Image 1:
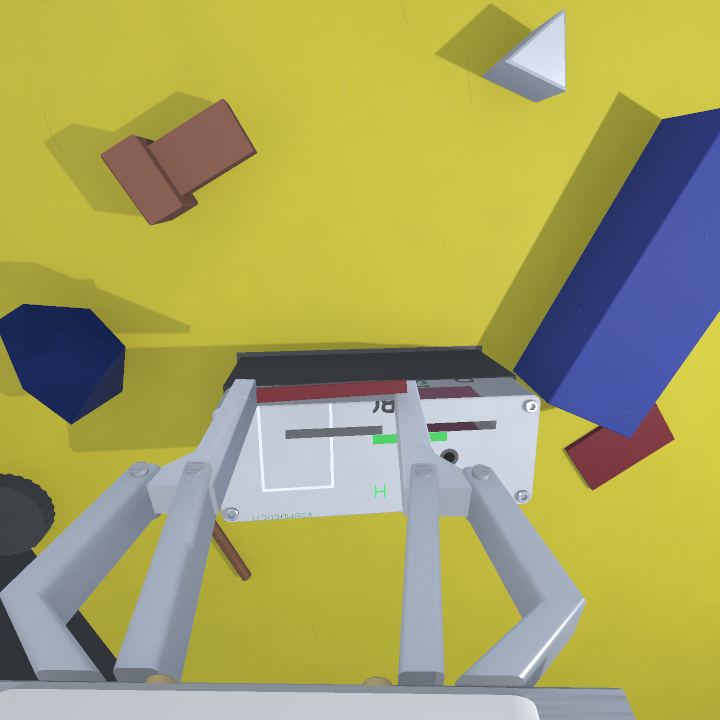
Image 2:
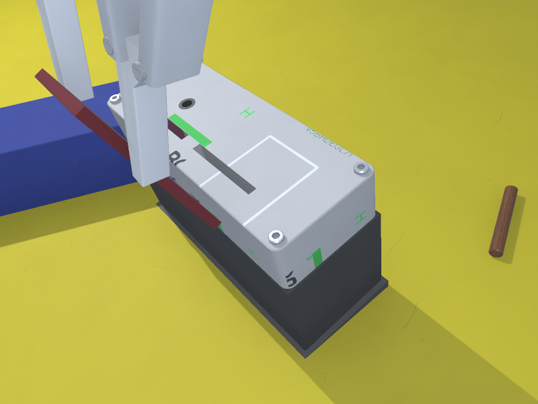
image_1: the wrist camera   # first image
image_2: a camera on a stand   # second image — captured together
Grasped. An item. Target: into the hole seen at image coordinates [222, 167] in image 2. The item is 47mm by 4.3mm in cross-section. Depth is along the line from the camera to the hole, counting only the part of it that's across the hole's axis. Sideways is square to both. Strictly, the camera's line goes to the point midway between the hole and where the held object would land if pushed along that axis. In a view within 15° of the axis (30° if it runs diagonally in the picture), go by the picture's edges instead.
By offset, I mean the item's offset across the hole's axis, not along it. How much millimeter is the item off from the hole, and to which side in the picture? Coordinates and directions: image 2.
20 mm to the left

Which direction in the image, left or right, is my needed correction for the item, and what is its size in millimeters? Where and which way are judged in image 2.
Right, 20 mm

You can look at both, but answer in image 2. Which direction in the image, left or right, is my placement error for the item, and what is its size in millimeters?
Left, 20 mm

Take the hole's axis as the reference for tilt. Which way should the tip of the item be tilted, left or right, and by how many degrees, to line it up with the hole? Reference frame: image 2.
Left, 18 degrees

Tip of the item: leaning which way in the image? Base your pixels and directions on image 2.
Right

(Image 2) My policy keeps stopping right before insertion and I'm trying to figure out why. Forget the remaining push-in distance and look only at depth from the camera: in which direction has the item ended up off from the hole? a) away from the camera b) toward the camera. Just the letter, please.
b

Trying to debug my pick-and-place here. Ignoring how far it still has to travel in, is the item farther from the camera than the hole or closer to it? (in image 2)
Closer
